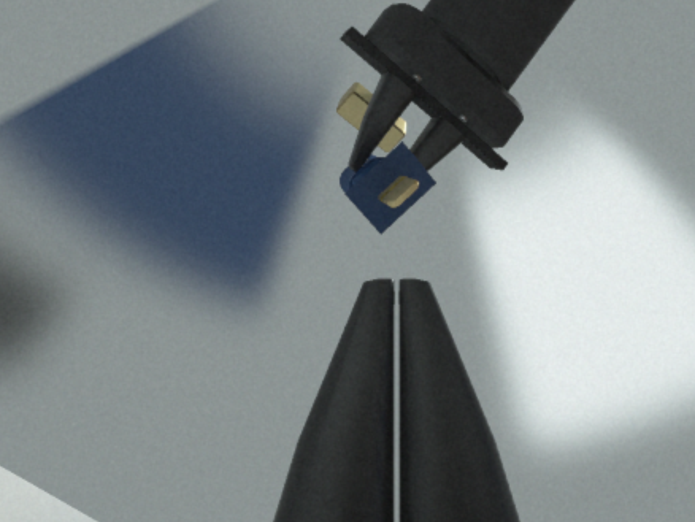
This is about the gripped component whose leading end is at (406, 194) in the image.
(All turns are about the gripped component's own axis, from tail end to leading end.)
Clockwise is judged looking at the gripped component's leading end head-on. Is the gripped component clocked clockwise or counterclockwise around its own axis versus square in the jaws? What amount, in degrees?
clockwise, 11 degrees

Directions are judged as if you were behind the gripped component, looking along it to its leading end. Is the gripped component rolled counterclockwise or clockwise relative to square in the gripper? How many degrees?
counterclockwise, 11 degrees

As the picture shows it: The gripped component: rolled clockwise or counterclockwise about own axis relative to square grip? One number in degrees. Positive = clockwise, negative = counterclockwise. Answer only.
11

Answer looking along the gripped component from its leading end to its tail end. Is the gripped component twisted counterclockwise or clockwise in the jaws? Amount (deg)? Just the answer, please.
clockwise, 11 degrees
